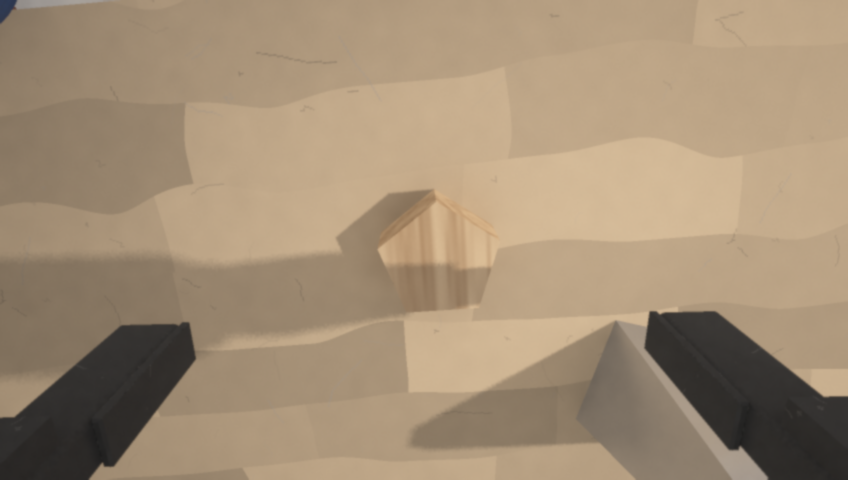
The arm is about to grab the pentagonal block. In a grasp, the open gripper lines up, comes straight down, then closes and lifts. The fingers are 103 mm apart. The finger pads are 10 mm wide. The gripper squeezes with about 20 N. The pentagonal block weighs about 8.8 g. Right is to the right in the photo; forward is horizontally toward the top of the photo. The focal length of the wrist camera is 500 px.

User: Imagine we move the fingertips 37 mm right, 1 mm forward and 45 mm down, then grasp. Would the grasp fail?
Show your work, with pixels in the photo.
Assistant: Open fingertips: (371, 264) and (698, 257)
Their height above the table: 10 mm
Way in: clear.
The fingers overlap it by 6 mm from their tips.
Width at the pads: 34 mm
Once gripped, the pads press on it about 20° from head-on.
Weight: about 8.8 g
Center of mass: (438, 254), 2 mm horizontally from the middle of where it's gripped
The pads can hold that.
Answer: No.
